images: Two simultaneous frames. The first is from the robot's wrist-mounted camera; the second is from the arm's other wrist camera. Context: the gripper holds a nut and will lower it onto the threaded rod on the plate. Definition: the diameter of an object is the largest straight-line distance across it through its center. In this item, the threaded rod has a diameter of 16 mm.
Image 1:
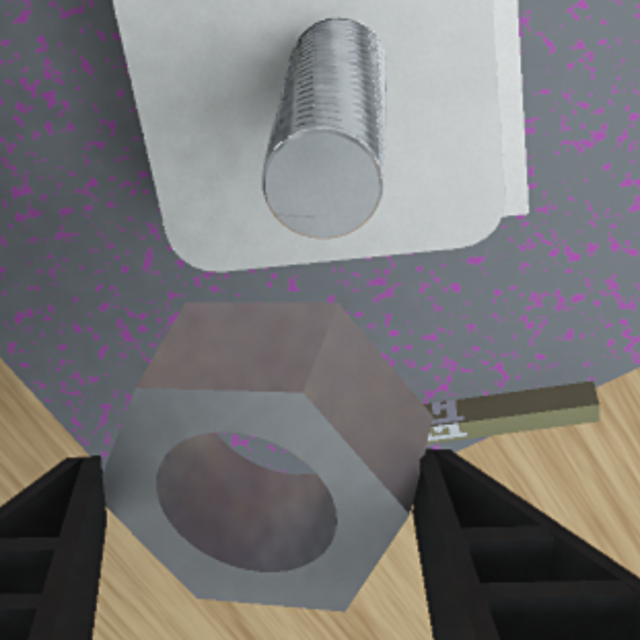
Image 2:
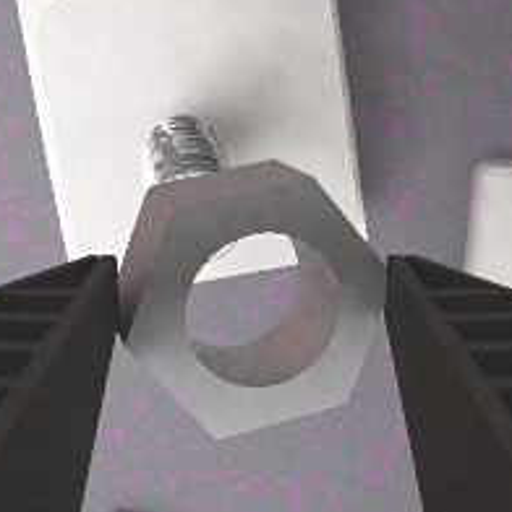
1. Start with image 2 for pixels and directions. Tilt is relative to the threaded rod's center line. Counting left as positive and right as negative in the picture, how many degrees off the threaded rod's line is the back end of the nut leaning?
-11°
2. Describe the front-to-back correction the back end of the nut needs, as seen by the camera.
Leaning away from the camera
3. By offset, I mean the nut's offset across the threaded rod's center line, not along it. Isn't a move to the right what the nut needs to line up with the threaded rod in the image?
No
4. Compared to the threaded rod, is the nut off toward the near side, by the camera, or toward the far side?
Toward the near side, 4.7 mm.
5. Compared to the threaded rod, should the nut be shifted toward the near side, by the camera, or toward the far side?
Toward the far side, 4.7 mm.
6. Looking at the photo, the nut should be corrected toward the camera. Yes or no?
No
